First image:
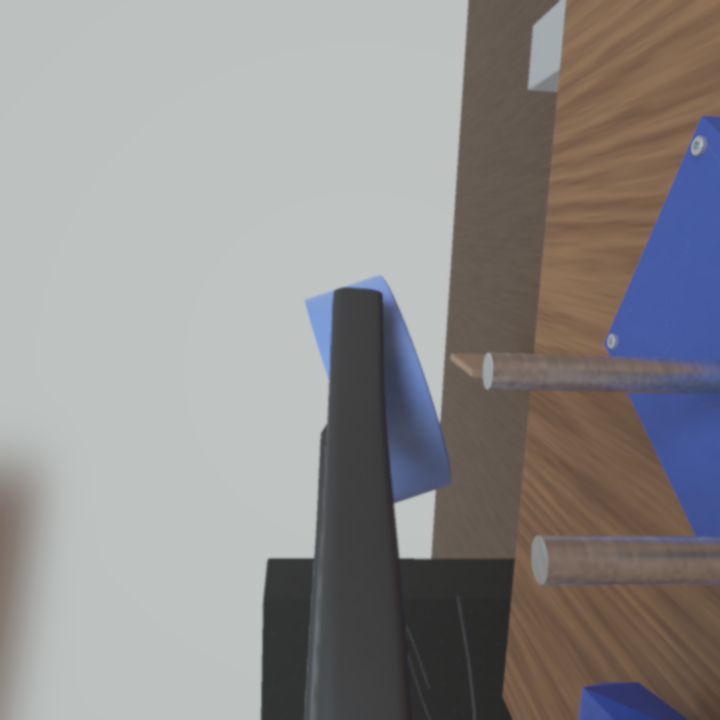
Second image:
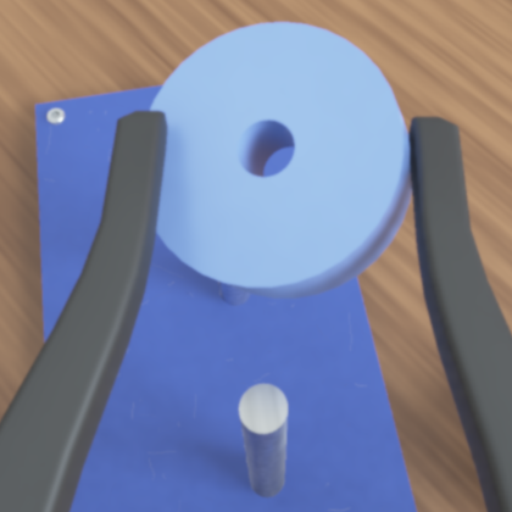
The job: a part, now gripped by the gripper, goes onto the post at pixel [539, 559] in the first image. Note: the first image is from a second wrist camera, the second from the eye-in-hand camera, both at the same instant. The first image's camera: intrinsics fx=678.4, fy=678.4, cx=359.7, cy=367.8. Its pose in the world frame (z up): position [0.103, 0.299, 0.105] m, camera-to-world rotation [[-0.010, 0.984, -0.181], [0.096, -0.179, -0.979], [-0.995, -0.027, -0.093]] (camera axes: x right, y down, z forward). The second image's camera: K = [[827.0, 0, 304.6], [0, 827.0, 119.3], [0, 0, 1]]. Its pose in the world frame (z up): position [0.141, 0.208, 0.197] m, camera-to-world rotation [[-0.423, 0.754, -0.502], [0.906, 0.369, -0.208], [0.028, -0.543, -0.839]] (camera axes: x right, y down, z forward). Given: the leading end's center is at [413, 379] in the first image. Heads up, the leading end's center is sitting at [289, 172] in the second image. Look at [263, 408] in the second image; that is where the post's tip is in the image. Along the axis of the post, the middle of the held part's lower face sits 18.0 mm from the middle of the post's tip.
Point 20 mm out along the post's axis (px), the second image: [261, 370]
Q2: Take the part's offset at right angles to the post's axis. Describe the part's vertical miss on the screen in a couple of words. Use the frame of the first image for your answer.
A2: Too far up
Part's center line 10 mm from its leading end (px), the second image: [272, 155]
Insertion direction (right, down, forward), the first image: [1.00, 0.03, 0.09]
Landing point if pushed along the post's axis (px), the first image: [513, 382]
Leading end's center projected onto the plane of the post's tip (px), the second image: [288, 223]
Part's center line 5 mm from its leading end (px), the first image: [386, 388]
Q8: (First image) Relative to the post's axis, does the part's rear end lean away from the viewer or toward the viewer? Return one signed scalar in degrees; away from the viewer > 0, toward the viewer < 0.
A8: +6.9
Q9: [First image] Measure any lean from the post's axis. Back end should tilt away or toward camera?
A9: toward
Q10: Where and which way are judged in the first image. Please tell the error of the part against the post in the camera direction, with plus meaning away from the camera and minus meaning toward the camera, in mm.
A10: +11.3 mm
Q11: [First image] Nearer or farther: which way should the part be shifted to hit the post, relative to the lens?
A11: Nearer
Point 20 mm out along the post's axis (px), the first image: [413, 559]
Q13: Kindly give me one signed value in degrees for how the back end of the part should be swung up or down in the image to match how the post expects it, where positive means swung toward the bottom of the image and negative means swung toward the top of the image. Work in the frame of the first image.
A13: -19.2°
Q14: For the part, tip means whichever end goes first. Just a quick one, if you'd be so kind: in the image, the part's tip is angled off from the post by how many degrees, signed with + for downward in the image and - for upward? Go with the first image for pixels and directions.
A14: -19.2°
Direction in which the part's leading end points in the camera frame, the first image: [0.95, -0.32, 0.02]
